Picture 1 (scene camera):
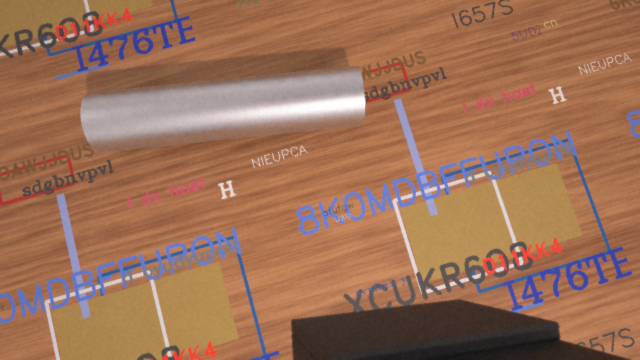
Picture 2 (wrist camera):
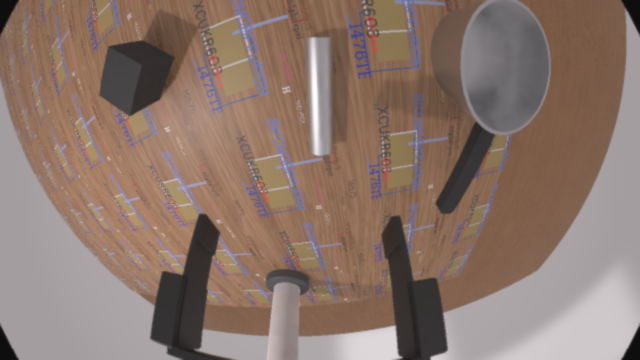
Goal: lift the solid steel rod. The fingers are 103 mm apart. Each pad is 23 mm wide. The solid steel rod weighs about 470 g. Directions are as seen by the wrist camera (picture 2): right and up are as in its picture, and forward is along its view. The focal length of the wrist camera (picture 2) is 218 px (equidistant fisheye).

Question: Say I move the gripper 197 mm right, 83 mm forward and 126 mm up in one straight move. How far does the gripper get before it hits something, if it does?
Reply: About 133 mm

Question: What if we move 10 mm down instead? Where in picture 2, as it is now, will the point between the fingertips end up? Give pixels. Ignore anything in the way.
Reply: [297, 244]

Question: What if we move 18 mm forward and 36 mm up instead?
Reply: [300, 165]
